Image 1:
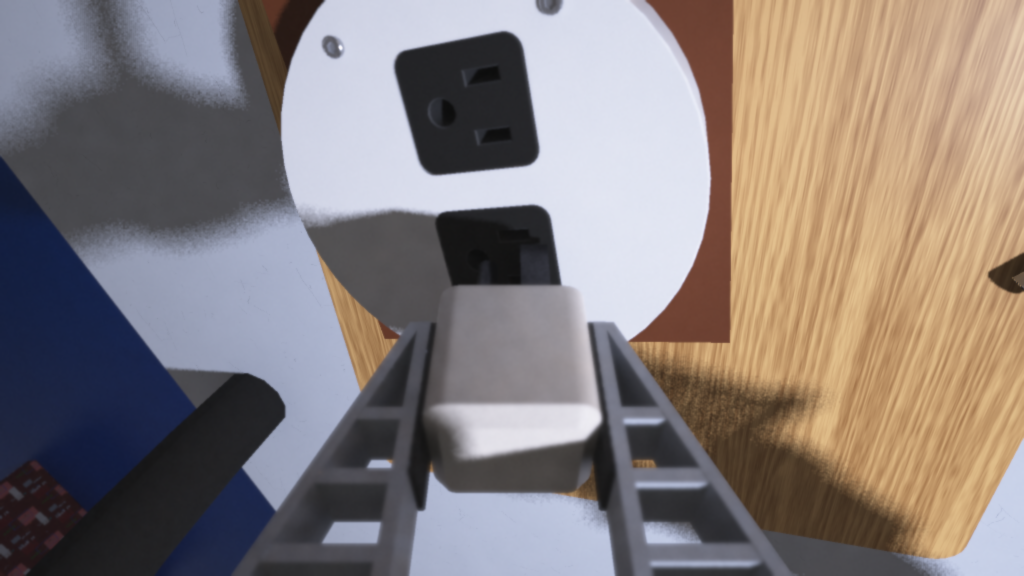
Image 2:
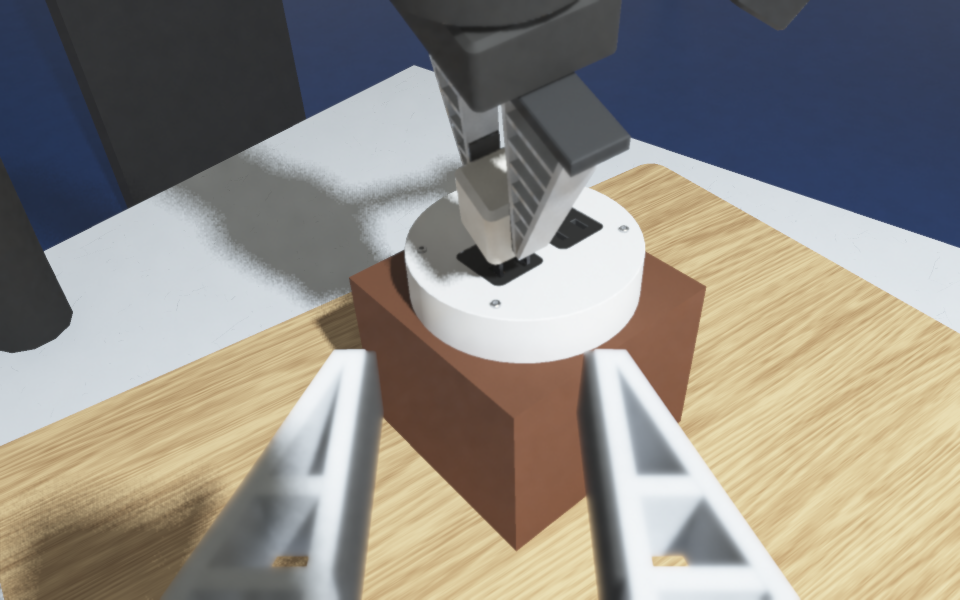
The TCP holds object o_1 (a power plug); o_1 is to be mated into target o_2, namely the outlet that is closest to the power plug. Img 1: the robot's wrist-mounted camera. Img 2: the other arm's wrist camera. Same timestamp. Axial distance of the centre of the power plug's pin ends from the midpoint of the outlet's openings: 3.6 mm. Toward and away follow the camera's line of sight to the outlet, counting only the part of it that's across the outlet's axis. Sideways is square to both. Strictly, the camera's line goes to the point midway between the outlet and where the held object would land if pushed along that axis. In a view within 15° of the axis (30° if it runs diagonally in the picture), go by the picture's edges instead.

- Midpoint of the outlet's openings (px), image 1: [499, 259]
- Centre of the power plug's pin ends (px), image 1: [511, 266]
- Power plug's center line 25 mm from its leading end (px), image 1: [511, 343]
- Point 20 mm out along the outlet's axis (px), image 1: [472, 300]
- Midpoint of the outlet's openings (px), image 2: [499, 258]
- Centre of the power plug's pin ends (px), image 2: [505, 256]
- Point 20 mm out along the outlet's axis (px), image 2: [498, 220]
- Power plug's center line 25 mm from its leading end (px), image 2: [503, 222]
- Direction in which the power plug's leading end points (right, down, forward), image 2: [0.07, 0.50, 0.86]
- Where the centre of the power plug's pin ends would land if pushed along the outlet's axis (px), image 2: [505, 263]
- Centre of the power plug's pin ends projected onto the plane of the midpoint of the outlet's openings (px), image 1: [515, 260]

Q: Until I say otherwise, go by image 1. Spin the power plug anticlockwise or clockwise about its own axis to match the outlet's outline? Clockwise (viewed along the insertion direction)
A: Anticlockwise

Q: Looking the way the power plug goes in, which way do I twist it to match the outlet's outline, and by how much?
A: Counterclockwise, 13°

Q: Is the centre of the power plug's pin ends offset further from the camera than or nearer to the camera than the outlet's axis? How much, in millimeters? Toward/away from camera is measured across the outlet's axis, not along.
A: 2.6 mm nearer

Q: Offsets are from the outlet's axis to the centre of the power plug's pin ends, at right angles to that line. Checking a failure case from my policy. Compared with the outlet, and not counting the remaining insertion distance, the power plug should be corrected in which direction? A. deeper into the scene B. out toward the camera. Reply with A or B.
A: A

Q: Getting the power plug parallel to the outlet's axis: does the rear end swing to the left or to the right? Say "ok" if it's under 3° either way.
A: Left

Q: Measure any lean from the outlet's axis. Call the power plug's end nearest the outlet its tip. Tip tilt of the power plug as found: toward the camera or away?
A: As found, the tip is tilted 2° toward the camera.

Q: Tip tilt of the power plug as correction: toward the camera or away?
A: As correction, the tip should be tilted 2° away from the camera.

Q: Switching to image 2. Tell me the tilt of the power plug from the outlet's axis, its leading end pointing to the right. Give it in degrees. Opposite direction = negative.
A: 2

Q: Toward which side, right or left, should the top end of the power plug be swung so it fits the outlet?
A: right
